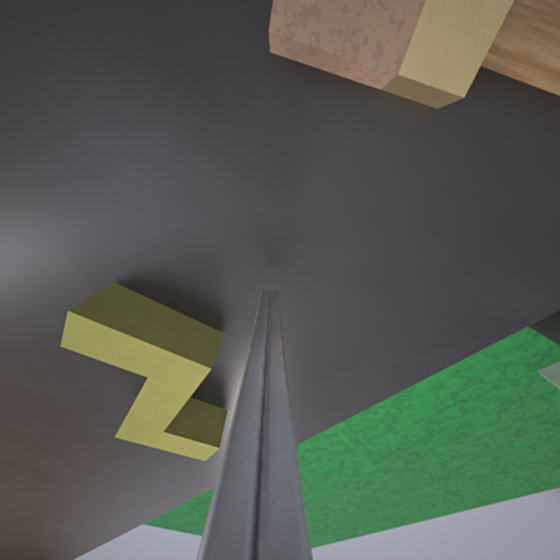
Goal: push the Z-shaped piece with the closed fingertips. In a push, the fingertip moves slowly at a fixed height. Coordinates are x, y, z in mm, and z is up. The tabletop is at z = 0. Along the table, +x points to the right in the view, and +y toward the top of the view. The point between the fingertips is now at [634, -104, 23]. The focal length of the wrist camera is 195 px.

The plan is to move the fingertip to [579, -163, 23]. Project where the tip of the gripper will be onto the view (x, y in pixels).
[185, 375]

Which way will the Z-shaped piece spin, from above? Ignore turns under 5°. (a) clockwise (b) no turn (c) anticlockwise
b

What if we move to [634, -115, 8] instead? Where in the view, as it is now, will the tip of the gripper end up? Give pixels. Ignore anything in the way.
[271, 300]

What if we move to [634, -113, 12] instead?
[271, 300]

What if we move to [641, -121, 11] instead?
[283, 310]

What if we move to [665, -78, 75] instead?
[412, 333]
